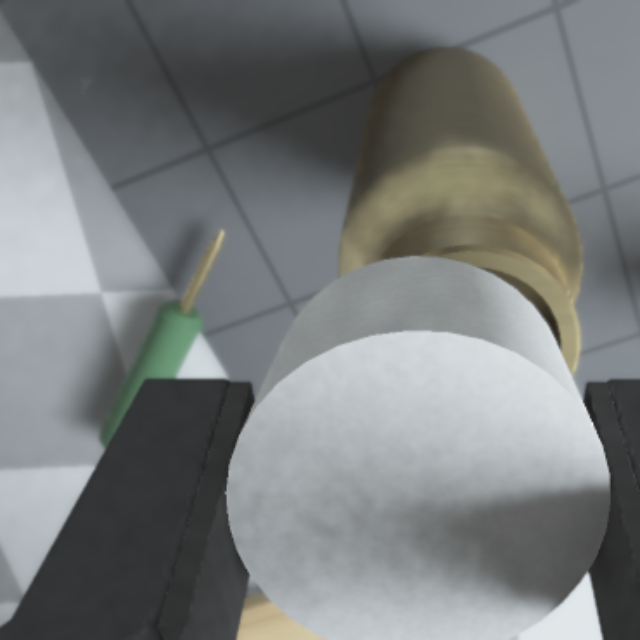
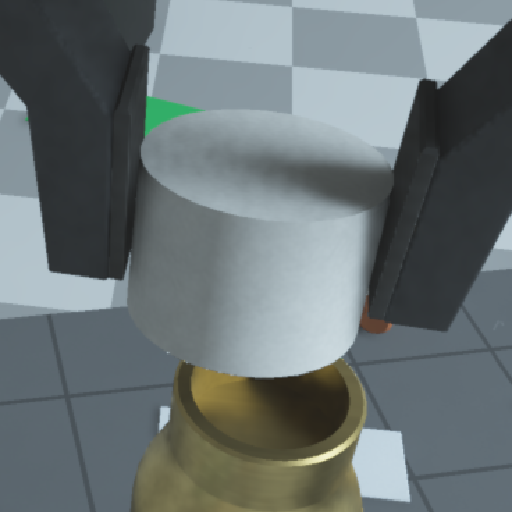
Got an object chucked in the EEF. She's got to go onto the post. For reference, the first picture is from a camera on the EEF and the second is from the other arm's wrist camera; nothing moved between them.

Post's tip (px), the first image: (469, 353)
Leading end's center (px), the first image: (420, 399)
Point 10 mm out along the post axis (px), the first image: (473, 397)
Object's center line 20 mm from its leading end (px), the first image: (420, 498)
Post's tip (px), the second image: (269, 389)
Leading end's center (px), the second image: (240, 308)
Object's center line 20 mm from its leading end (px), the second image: (263, 175)
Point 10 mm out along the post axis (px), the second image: (280, 338)
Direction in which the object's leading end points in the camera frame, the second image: [-0.05, 0.82, 0.57]
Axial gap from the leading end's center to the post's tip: 1.28 cm
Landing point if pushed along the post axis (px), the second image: (229, 374)
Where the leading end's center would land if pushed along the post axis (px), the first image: (420, 342)
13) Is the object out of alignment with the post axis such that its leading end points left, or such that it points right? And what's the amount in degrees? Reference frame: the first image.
0°
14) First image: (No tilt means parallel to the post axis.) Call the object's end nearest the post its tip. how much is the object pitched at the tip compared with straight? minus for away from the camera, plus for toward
-8°
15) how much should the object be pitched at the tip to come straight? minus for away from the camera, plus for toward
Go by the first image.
+8°
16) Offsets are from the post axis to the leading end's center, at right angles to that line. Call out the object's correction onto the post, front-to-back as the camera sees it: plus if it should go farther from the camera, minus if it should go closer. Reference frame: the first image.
+1.9 mm
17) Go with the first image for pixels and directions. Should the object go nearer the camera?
No
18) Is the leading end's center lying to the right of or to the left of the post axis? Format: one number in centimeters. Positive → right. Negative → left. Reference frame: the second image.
-0.60
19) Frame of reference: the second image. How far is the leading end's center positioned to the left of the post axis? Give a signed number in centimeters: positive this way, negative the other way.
0.60
